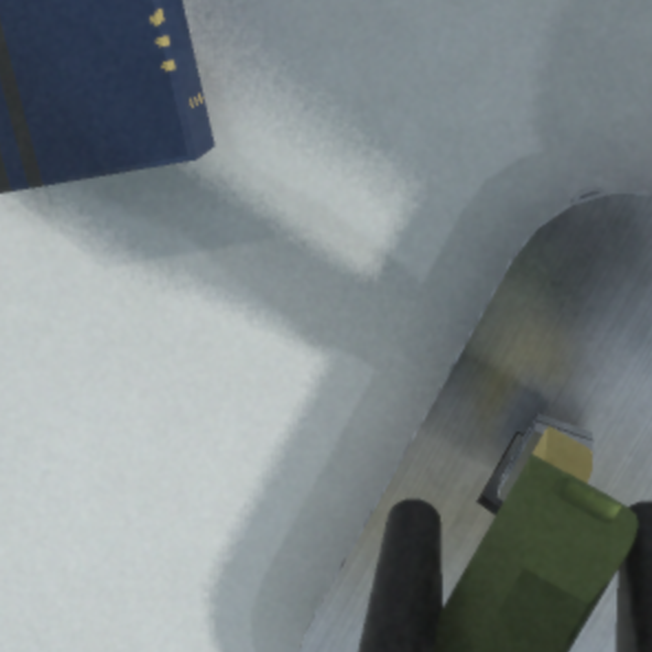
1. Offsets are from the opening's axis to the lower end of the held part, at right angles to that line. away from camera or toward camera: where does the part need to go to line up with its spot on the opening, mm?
away from camera, 3.4 mm

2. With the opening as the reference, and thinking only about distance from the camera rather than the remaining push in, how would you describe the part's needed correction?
Further from the camera

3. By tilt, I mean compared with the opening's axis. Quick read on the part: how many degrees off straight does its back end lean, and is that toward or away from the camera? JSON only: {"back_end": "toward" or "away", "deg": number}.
{"back_end": "toward", "deg": 7}

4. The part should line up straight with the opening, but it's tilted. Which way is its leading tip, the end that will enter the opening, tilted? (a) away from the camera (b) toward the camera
a

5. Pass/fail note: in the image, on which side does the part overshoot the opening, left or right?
Right

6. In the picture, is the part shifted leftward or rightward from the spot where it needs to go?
It's shifted rightward.

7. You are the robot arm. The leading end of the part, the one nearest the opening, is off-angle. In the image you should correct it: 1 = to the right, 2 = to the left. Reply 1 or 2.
2

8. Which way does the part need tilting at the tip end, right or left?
Left

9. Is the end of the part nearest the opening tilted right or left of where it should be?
right
